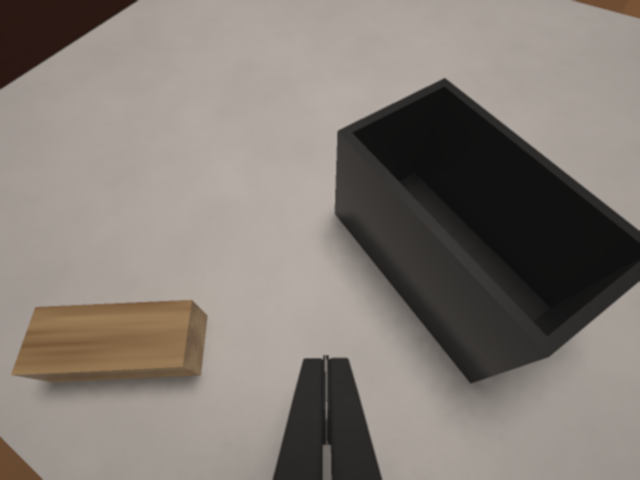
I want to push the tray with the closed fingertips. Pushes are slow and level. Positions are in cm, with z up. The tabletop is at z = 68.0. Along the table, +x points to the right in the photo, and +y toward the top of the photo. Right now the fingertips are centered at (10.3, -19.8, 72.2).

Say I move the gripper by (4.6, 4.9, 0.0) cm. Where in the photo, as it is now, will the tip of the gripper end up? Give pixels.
(446, 233)

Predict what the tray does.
It slides along with almost no turn.

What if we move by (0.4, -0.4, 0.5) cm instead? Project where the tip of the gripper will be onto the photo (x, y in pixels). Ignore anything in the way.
(337, 383)

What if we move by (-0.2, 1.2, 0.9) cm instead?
(319, 324)

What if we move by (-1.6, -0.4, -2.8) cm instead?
(285, 393)

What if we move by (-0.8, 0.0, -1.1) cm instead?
(303, 375)
